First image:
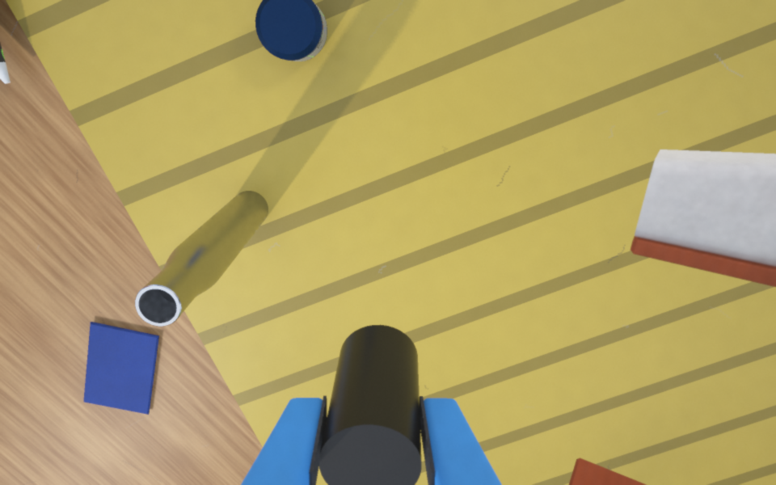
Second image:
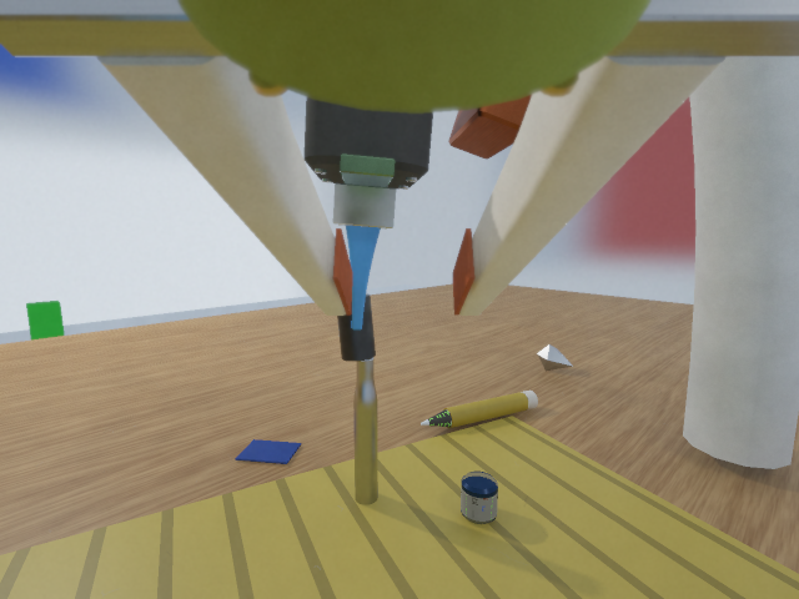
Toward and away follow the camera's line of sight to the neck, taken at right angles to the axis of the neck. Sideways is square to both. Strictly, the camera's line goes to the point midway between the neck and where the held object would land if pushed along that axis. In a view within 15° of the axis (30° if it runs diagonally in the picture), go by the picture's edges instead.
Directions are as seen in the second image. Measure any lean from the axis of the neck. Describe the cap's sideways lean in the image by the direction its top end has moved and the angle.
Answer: Left, 5°
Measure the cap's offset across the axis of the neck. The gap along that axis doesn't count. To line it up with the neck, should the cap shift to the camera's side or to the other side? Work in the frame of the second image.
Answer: the other side
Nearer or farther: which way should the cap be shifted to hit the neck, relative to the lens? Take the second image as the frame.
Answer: Farther
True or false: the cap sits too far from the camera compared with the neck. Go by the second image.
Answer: False
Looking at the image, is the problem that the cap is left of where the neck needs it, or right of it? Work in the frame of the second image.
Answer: It's left of it.
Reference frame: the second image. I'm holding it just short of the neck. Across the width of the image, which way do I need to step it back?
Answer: To the right.
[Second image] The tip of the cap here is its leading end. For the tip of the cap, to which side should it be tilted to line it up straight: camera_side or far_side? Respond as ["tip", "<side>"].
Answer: ["tip", "far_side"]
